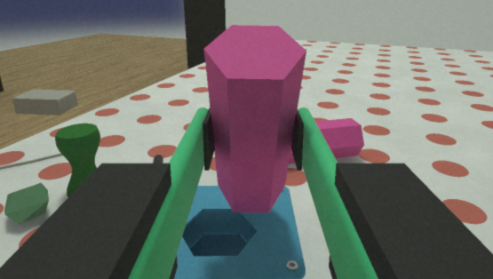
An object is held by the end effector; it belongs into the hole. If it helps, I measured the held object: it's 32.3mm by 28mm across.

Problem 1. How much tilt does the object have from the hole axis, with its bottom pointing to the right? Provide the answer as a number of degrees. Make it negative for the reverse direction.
1
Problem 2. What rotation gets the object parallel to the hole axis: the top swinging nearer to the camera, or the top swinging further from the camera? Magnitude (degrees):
Further, 26 degrees
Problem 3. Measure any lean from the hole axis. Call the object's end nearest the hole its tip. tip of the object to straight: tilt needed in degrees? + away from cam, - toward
-26°
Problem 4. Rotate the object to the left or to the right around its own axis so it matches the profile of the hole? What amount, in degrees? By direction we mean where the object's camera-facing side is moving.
Right, 1 degree
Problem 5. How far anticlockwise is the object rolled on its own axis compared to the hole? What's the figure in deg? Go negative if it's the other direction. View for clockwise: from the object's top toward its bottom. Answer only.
-1
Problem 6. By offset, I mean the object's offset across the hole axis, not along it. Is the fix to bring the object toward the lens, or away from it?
Toward the lens, 9.6 mm.
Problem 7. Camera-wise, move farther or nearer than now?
Nearer
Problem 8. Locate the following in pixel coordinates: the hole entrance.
(218, 230)
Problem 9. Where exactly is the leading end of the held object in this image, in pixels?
(251, 185)
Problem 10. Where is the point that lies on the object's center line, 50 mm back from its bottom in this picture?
(253, 114)
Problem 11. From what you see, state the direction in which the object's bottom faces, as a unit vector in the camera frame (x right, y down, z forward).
[-0.02, 0.71, 0.71]
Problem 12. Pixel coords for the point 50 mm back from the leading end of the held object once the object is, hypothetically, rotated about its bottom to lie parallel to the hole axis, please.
(251, 85)
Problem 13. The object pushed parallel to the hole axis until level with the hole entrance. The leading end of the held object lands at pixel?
(251, 215)
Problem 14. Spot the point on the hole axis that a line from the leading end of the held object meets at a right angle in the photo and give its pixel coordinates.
(217, 198)
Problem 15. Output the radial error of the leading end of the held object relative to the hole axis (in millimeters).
18.6 mm
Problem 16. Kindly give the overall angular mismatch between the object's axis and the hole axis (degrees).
26 degrees
